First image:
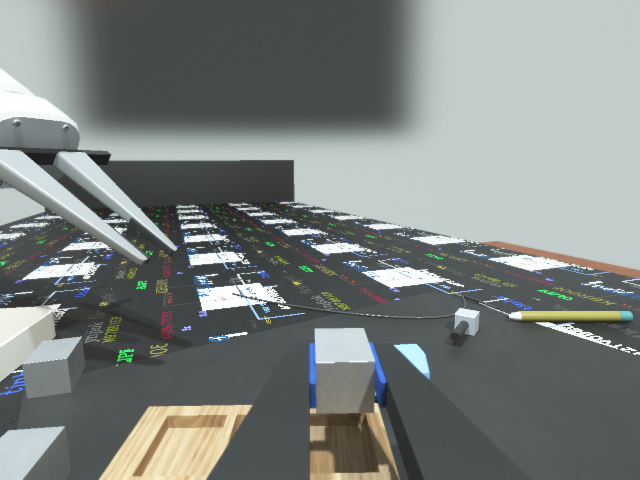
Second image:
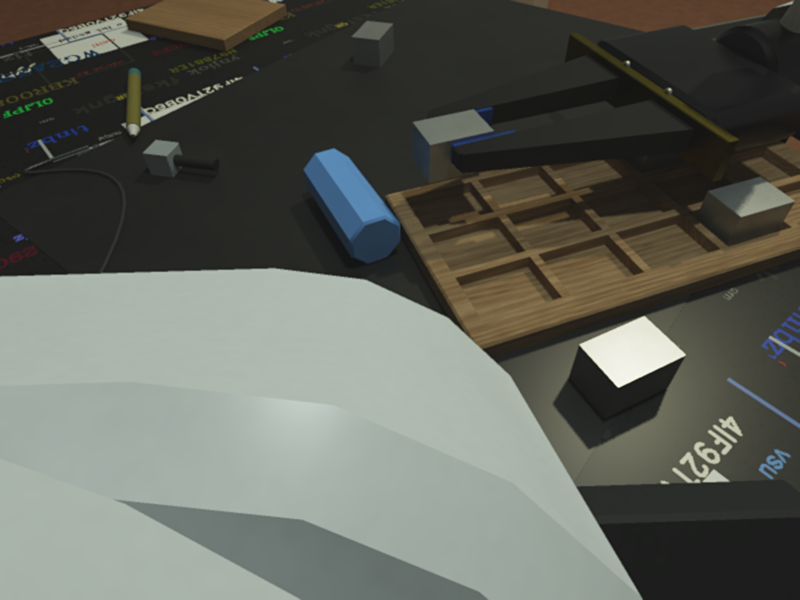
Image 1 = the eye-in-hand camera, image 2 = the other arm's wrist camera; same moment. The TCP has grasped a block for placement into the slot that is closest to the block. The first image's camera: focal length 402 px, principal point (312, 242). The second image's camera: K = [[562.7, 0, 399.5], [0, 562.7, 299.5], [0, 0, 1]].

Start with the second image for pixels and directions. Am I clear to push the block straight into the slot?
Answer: Yes. It's lined up and straight, so slide it straight in.
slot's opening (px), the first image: (338, 439)
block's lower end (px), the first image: (342, 390)
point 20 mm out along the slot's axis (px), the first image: (338, 397)
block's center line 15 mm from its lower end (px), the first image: (342, 357)
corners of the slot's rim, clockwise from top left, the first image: (305, 413), (365, 412), (379, 472), (304, 473)
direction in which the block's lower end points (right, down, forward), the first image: [0.01, 0.98, 0.18]
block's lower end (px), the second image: (450, 164)
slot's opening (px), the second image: (448, 204)
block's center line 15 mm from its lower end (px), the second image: (452, 138)
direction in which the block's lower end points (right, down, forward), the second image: [0.02, 0.69, 0.72]
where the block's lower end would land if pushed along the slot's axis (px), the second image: (449, 202)
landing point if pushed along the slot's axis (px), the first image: (342, 441)
